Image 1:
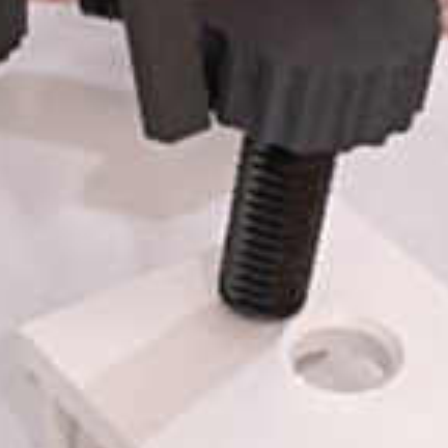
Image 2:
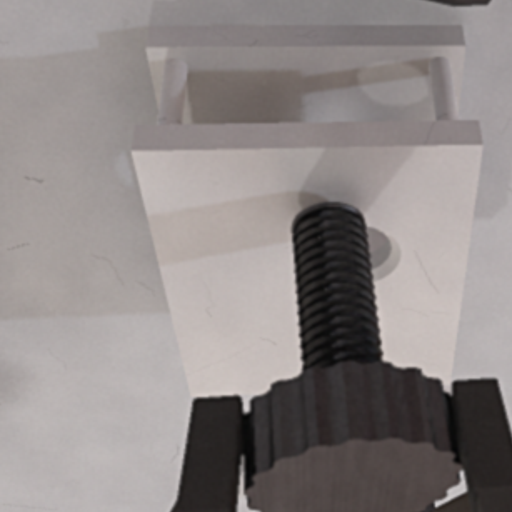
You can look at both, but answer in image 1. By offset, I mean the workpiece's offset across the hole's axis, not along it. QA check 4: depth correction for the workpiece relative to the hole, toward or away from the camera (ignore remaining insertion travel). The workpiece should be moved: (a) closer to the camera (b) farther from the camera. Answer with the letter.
a
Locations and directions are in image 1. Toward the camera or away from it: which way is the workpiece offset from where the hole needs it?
Away
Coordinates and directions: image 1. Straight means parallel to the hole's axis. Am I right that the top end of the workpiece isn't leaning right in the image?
No
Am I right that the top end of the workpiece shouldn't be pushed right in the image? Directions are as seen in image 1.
Yes
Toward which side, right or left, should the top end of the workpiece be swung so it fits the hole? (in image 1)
left
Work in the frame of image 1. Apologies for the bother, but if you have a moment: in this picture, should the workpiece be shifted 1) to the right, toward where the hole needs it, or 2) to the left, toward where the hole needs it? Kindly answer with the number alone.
1
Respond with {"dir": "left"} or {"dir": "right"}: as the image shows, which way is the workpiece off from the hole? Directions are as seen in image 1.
{"dir": "left"}
